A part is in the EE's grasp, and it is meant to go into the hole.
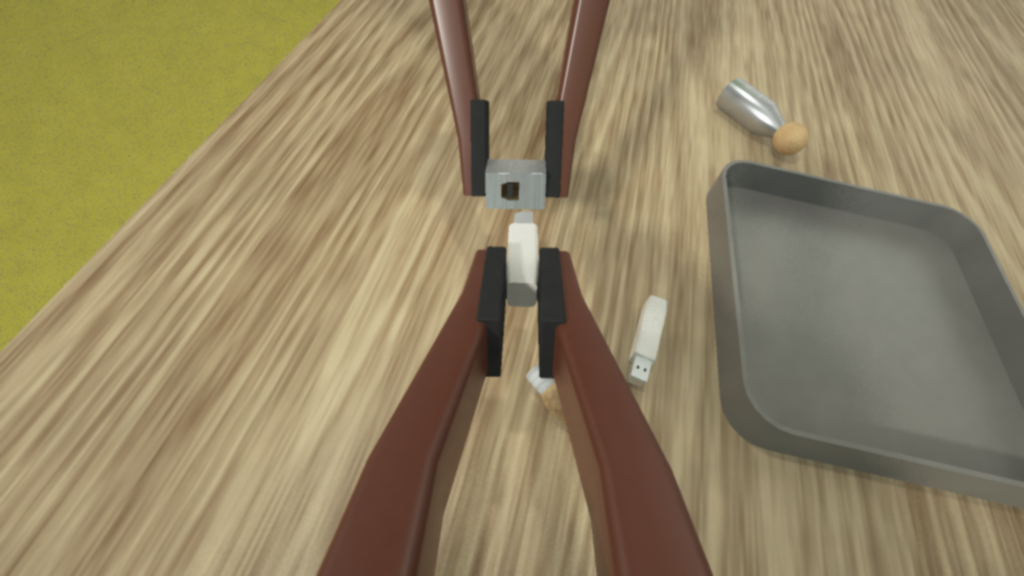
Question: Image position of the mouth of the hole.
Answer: (510, 191)
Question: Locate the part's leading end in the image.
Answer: (523, 220)
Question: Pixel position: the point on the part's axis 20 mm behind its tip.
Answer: (522, 246)
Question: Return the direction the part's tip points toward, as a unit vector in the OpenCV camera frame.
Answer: [0.04, -0.59, 0.81]
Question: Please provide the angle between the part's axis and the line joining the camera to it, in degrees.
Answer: 29°
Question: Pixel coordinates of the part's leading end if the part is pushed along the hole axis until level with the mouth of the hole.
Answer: (523, 202)
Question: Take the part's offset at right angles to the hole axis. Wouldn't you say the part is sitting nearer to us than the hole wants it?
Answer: No
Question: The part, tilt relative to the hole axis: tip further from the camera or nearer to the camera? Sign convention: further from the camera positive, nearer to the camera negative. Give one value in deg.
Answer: -3
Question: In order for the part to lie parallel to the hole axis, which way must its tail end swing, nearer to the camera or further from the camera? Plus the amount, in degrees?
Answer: nearer, 3°
